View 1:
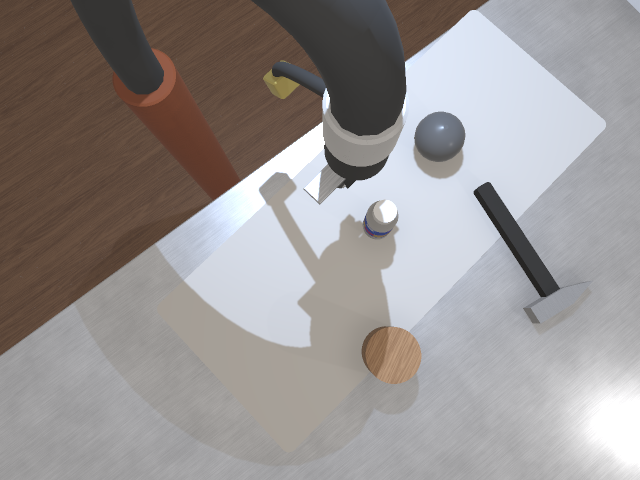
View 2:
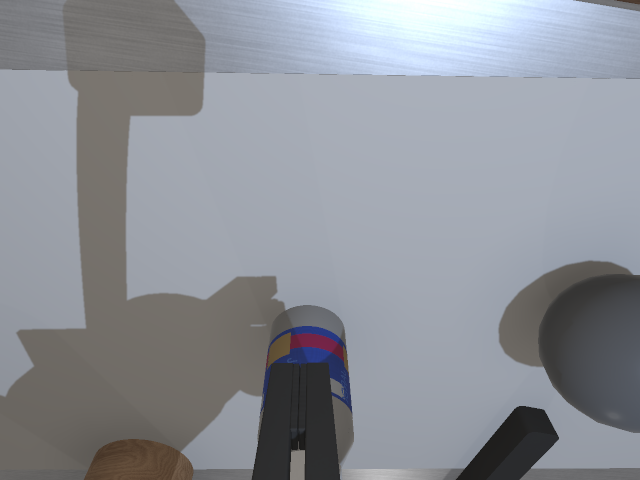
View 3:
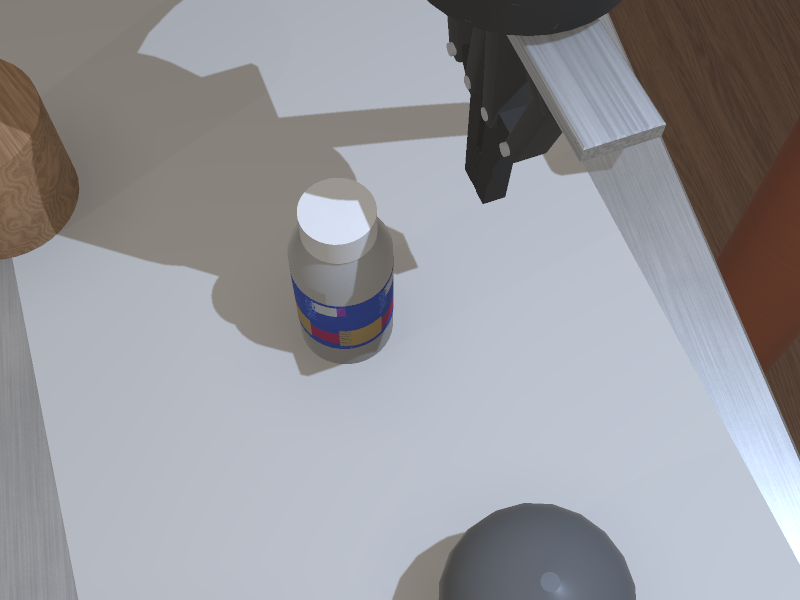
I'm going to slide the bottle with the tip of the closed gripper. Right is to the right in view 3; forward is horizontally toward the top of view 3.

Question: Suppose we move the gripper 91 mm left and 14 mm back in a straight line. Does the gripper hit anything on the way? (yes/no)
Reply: yes
